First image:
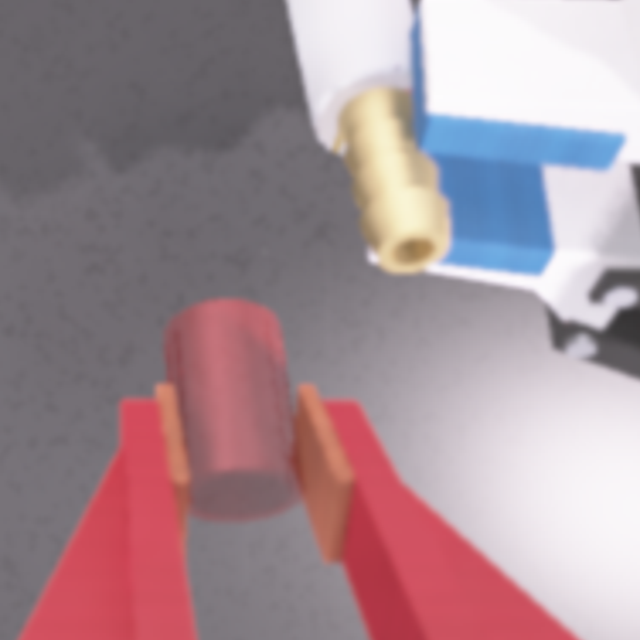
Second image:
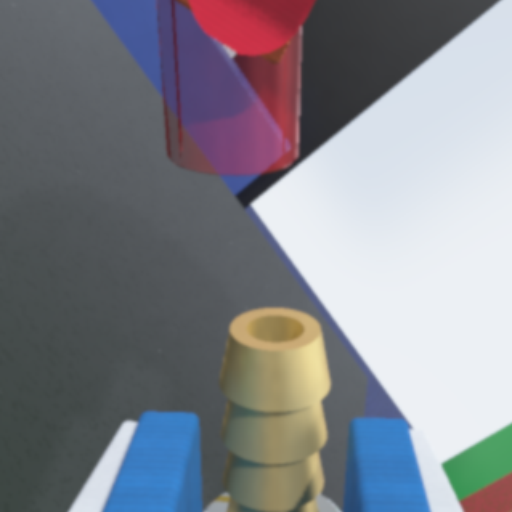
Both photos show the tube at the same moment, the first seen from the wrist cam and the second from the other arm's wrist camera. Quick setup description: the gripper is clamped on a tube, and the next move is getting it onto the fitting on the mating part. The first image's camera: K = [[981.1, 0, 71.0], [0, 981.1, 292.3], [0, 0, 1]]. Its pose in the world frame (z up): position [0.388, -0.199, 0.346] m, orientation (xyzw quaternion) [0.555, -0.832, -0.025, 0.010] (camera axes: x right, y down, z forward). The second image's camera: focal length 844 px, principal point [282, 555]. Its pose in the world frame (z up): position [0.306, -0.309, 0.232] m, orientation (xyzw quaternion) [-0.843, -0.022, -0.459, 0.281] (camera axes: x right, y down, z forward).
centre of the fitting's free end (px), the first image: [412, 251]
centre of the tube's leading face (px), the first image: [221, 331]
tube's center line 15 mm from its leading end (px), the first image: [231, 424]
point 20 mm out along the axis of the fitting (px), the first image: [444, 370]
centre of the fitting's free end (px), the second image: [275, 328]
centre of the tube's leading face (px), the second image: [232, 155]
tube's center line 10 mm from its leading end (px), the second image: [230, 65]
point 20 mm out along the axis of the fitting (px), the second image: [278, 130]
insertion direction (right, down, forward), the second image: [-0.02, 0.74, 0.67]
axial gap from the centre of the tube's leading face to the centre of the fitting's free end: 9.5 mm
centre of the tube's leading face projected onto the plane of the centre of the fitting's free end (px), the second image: [233, 230]
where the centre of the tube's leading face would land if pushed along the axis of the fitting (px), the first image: [215, 278]
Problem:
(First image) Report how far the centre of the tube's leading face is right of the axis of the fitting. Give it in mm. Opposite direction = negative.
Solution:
-28.3
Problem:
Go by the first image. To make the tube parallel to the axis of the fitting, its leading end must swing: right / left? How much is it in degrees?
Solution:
0.0 degrees
